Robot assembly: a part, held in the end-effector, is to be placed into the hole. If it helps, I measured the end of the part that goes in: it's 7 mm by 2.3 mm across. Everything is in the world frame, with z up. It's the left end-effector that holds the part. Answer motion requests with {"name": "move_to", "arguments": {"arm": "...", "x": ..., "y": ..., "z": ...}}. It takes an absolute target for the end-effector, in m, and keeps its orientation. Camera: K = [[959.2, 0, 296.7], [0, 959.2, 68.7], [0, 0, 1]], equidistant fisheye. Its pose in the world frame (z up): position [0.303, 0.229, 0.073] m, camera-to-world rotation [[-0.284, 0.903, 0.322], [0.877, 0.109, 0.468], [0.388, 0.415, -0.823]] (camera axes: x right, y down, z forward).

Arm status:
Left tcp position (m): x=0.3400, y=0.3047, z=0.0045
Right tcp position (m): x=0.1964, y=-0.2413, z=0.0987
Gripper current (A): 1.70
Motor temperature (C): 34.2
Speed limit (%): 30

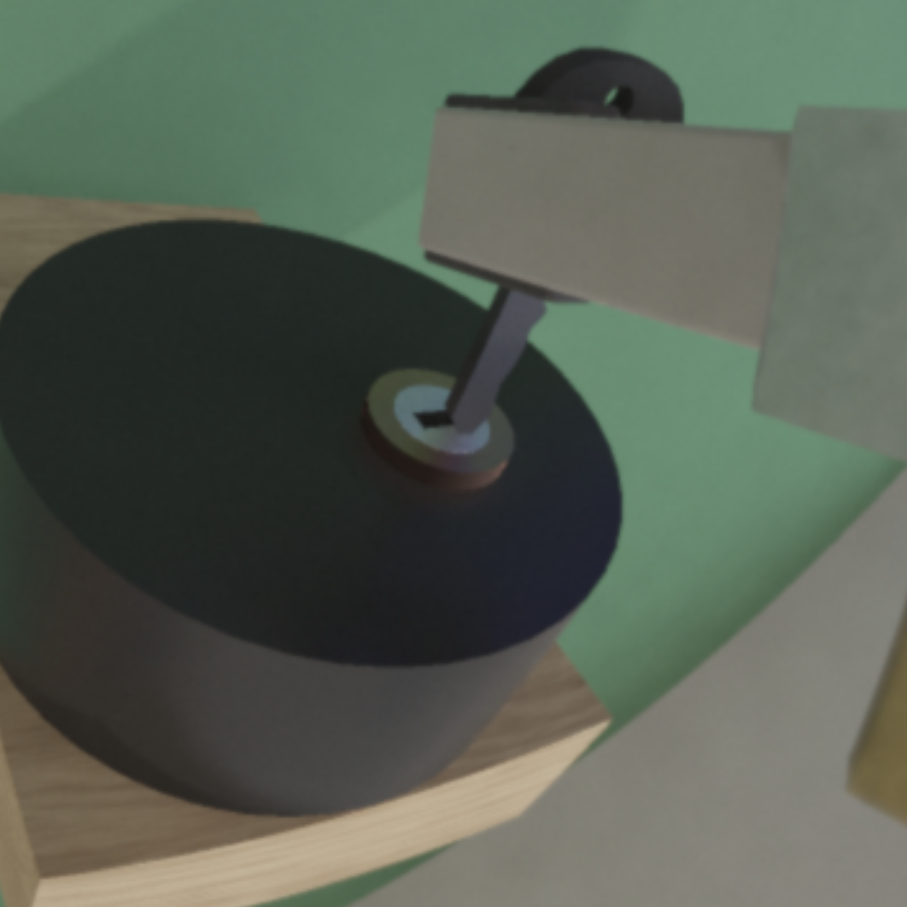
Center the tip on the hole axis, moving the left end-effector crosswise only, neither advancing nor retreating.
{"name": "move_to", "arguments": {"arm": "left", "x": 0.3400, "y": 0.3031, "z": 0.0022}}
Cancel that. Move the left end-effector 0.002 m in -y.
{"name": "move_to", "arguments": {"arm": "left", "x": 0.3400, "y": 0.3027, "z": 0.0045}}
